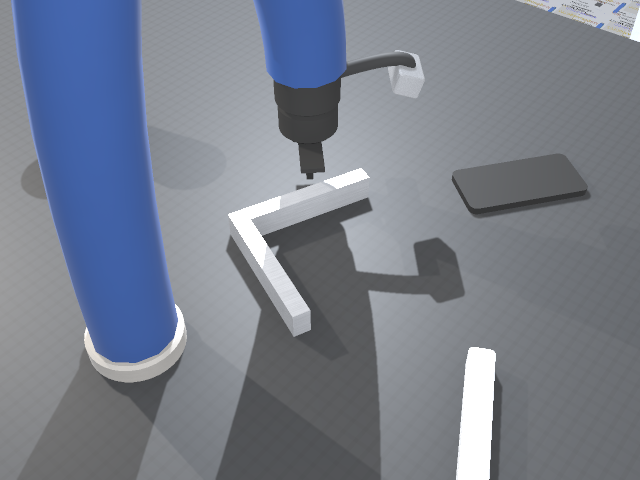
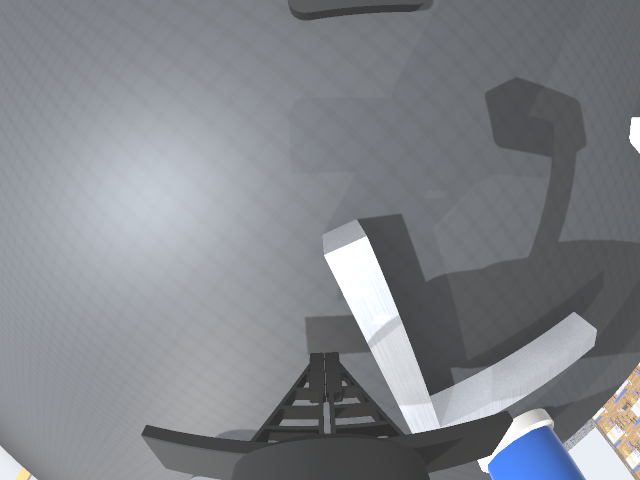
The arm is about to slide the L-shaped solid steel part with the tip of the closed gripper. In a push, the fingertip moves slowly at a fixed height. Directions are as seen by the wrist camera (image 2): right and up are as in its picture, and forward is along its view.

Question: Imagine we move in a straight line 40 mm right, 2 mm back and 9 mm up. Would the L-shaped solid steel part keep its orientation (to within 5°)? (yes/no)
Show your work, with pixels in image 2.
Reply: The push goes from (324, 357) to (405, 339).
In image 2, it goes mostly right.
The center of mass is at (464, 370). Projected to the push's height, it's at (468, 377).
The push's line passes above the center of mass.
Pushing right, above the center of mass, turns it clockwise.
Answer: no

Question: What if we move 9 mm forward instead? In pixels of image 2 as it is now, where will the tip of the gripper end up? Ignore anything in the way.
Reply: (324, 350)

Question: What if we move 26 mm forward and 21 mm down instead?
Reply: (323, 371)

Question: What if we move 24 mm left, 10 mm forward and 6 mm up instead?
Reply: (278, 339)

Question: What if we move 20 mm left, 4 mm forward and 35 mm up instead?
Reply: (282, 287)

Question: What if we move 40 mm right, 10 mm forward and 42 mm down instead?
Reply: (392, 411)
